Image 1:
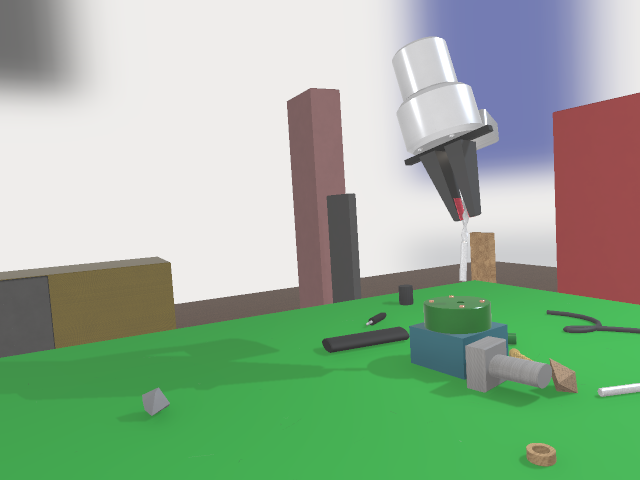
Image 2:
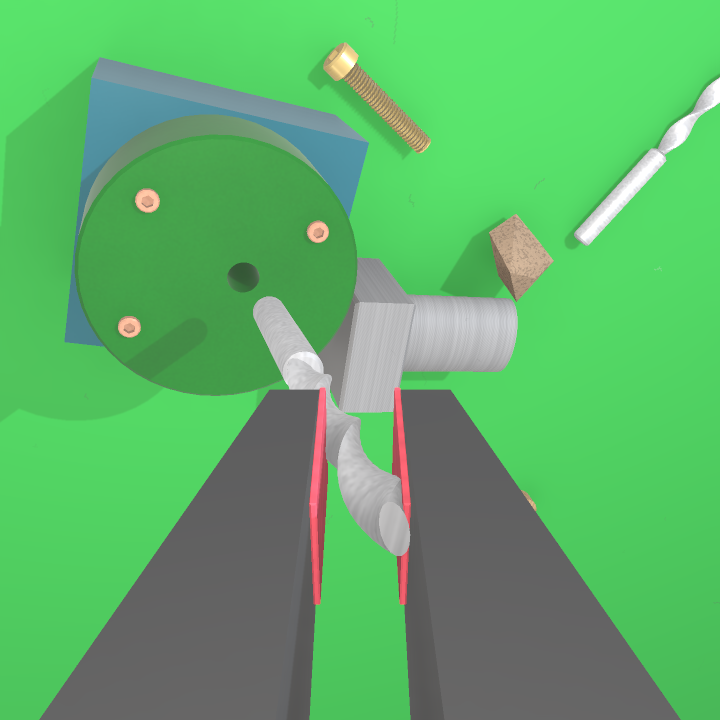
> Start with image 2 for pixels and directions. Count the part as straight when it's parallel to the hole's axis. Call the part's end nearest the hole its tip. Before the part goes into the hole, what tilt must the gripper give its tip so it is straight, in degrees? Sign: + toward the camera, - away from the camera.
+10°
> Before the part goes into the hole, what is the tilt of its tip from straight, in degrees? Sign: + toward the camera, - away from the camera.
-10°
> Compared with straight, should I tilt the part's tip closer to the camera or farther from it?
Closer to the camera.
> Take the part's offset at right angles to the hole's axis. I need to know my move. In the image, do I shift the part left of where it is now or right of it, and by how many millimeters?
Left of it, 3 mm
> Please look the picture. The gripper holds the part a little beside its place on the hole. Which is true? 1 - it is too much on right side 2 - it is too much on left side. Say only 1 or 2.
1
